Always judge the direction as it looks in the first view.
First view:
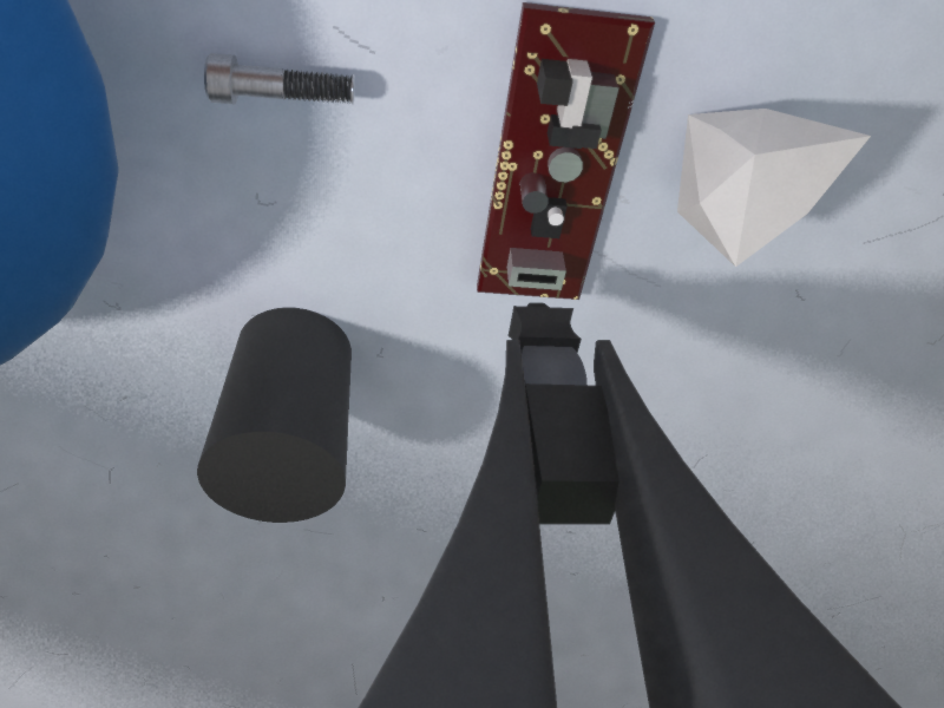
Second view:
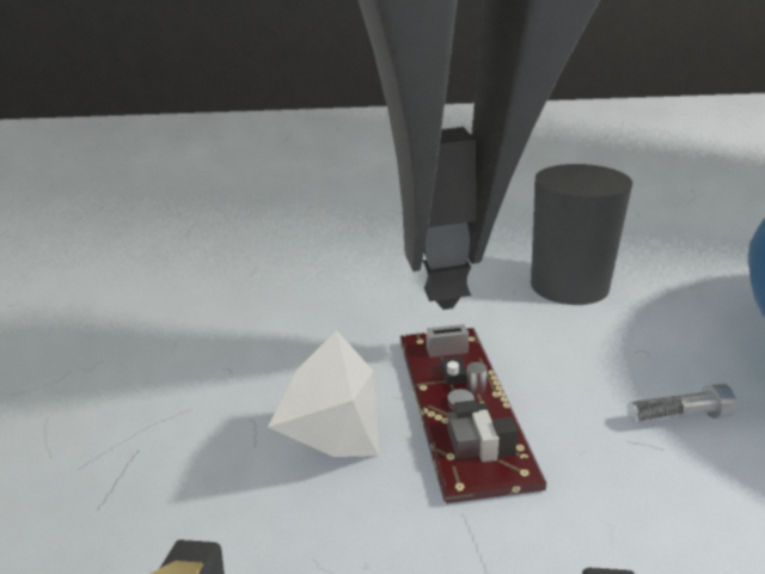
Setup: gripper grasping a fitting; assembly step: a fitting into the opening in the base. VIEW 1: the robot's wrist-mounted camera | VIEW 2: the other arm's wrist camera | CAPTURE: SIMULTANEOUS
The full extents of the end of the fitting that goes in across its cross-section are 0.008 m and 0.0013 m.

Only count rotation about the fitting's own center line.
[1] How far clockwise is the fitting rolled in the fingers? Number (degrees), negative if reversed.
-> +6
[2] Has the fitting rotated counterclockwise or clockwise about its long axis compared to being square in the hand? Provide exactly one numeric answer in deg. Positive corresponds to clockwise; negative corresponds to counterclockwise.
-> +6
